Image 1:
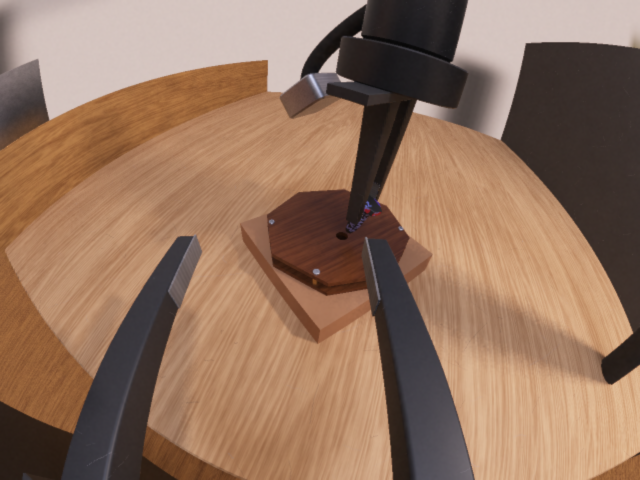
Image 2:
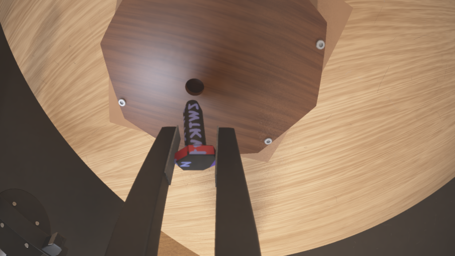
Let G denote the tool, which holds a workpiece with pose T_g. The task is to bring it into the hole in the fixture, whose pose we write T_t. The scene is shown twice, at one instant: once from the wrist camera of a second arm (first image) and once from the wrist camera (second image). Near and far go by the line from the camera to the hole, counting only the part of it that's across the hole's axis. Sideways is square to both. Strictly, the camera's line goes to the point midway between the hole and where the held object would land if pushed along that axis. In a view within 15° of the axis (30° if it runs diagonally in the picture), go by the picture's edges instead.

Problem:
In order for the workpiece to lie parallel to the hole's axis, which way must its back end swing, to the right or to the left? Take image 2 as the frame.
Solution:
Left
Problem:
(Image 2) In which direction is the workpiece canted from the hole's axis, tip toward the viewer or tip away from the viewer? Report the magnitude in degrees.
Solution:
18 deg toward
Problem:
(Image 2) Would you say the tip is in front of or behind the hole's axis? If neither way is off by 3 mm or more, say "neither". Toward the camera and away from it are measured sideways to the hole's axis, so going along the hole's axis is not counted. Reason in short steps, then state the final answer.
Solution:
Image 2: tip at [192, 103], hole at [194, 87]
Image 1: tip at [348, 230], hole at [341, 236]
Let g be the gap along the axis, d the offset away from image 2's camera, and s the offset to the right in image 2
s ≈ 1.6 mm
In image 2 it looks 9.1 mm out along the axis: 0.43 g + 0.9 d - 0.01 s = 9.1
In image 1 it looks 5.8 mm out along the axis: 0.77 g - 0.47 d + 0.45 s = 5.8
Solving: g = 9.9 mm, d = 5.4 mm
Answer: Behind
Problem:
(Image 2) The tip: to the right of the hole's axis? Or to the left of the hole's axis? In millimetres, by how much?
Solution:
1.6 mm right
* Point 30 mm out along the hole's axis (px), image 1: [346, 209]
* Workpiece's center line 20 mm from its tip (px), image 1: [361, 215]
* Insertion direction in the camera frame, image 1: [-0.06, 0.75, 0.66]
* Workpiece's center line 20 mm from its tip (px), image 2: [194, 134]
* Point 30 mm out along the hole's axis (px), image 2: [185, 114]
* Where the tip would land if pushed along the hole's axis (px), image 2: [194, 95]
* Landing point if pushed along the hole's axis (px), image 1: [346, 238]
